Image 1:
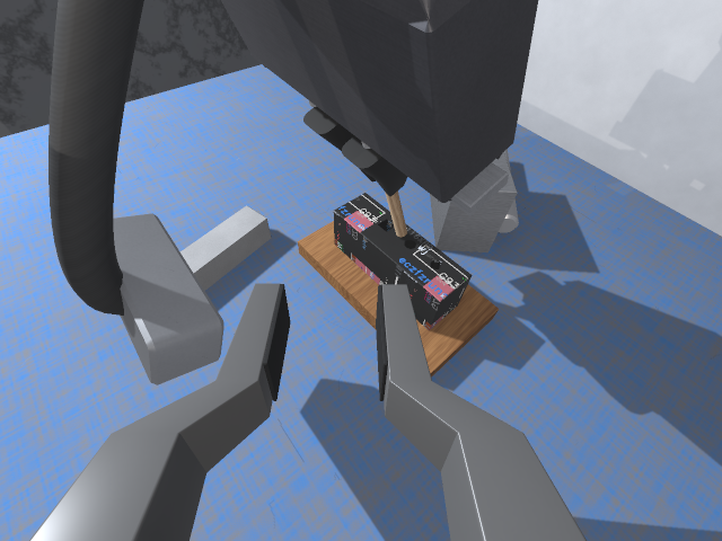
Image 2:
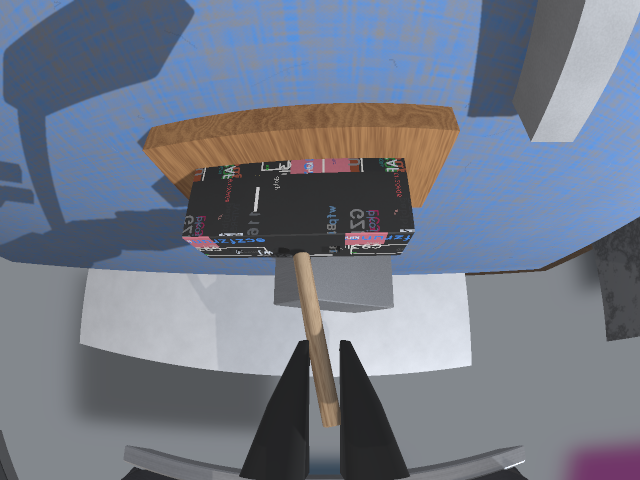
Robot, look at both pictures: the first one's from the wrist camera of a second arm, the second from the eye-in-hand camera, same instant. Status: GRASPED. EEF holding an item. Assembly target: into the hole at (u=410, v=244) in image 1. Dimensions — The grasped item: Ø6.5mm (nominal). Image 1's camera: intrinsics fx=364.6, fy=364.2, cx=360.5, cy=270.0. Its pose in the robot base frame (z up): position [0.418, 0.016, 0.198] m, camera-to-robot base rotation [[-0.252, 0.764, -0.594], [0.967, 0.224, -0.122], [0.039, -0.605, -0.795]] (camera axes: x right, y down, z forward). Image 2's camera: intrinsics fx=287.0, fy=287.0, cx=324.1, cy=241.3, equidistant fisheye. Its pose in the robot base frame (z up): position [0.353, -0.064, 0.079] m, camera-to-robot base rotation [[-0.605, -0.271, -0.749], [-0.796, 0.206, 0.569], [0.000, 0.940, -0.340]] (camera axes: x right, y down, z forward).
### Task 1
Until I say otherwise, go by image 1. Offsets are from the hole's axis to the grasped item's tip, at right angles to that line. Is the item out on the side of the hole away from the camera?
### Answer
Yes
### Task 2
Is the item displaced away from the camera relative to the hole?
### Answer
Yes
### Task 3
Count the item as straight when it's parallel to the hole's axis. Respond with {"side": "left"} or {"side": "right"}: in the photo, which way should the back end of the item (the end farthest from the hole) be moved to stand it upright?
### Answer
{"side": "right"}
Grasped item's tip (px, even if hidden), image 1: (401, 233)
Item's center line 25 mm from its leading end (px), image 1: (393, 201)
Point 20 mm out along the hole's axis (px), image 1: (415, 219)
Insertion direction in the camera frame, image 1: [-0.04, 0.61, 0.79]
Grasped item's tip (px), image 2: (301, 255)
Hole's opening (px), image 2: (281, 250)
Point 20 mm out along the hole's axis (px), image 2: (279, 300)
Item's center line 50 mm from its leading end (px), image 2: (324, 384)
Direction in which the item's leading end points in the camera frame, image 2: [-0.19, -0.82, 0.54]
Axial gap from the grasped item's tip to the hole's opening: 2.1 mm
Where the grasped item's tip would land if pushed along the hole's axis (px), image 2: (301, 250)
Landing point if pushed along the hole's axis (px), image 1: (401, 235)
